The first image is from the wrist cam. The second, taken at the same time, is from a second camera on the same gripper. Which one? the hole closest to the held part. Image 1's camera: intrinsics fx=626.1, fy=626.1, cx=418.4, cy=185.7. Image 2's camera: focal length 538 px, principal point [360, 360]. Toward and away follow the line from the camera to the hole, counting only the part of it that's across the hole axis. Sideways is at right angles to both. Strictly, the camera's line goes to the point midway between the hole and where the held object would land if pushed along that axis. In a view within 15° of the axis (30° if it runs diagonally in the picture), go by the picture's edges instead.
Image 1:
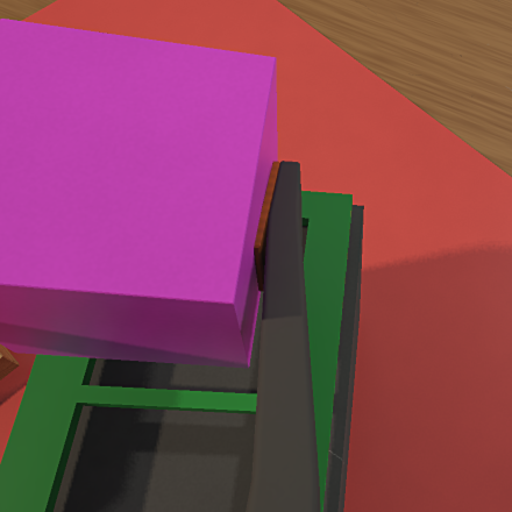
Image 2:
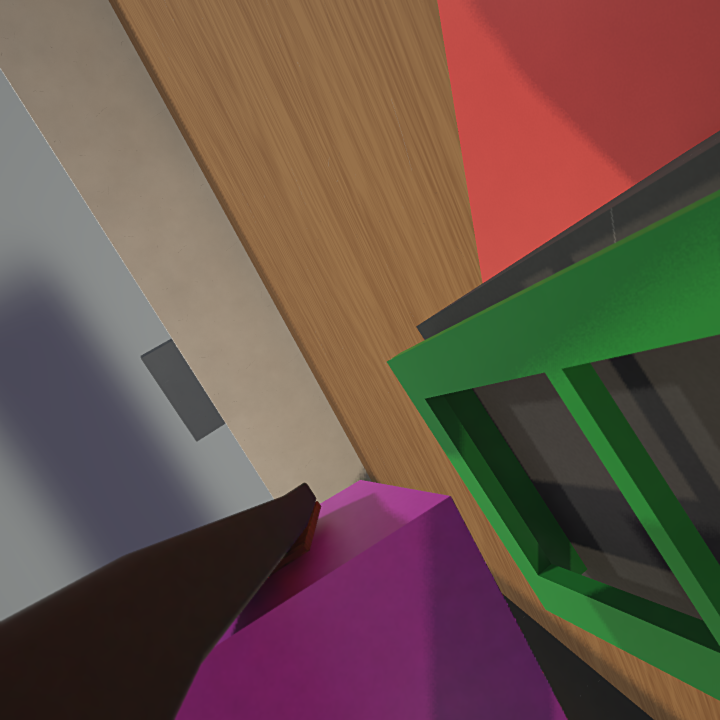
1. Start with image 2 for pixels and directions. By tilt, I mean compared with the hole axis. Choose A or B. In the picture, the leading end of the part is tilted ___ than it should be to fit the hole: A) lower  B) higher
A
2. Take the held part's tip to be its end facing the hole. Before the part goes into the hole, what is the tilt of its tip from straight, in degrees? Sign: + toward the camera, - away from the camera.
-4°
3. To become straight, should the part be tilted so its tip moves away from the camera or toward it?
It should be tilted so its tip moves toward the camera.
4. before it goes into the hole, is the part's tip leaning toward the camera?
no
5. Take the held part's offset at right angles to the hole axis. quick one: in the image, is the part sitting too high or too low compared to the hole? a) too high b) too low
b
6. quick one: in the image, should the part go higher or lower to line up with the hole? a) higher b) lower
a
